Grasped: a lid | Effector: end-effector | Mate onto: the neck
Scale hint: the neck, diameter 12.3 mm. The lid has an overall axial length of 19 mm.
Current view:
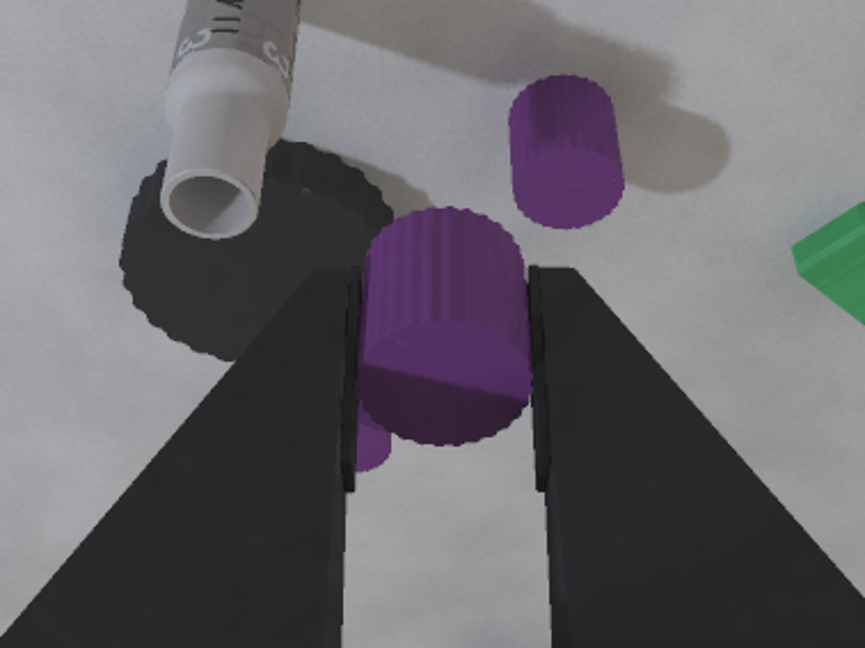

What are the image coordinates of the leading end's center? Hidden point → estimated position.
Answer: (444, 270)
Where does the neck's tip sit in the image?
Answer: (209, 205)
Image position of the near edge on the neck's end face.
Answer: (209, 169)
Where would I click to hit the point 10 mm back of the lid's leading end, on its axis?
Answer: (444, 329)
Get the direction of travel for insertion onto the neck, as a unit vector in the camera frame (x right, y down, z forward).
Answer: [0.00, -0.74, 0.67]
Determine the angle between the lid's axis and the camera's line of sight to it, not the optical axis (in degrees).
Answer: 39°
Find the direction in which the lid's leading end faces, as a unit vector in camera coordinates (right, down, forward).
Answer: [0.00, -0.65, 0.76]
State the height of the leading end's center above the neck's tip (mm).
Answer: 16.3 mm
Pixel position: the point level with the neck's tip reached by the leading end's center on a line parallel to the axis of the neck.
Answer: (443, 174)
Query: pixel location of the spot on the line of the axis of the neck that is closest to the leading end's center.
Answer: (192, 301)
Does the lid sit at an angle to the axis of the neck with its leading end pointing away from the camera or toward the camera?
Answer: Away
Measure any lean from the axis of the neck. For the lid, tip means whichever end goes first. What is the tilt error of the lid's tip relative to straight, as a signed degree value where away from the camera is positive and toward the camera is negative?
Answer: +7°
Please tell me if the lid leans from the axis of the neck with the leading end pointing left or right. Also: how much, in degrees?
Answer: Right, 1°
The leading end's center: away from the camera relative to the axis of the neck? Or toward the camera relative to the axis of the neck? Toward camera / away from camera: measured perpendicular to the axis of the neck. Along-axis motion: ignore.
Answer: Toward
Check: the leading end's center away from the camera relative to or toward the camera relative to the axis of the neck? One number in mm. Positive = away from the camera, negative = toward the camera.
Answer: -9.0
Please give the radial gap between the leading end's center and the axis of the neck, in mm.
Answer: 30.0 mm
